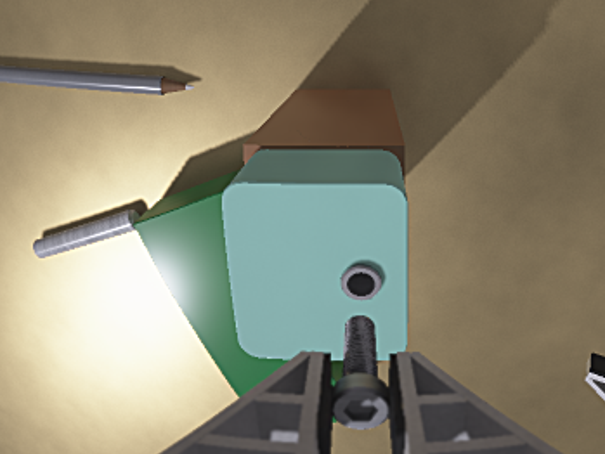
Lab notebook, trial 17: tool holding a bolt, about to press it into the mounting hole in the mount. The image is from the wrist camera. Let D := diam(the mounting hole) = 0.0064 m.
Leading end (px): [359, 326]
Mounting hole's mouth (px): [361, 284]
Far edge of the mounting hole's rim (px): [360, 296]
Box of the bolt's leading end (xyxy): [345, 314, 374, 338]
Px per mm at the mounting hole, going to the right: 4.5
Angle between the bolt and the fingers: 0°
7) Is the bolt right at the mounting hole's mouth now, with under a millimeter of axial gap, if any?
No
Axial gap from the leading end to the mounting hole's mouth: 17.5 mm
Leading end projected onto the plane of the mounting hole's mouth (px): [360, 284]
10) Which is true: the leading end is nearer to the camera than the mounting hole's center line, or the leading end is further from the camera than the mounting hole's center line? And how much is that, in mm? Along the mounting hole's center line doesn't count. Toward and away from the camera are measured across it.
Further, 0.1 mm
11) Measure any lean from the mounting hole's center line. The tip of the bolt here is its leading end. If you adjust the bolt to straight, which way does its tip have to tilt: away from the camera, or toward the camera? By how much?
Toward the camera, 2 degrees
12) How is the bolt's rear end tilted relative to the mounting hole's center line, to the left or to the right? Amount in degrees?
Right, 1°
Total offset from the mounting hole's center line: 0.1 mm
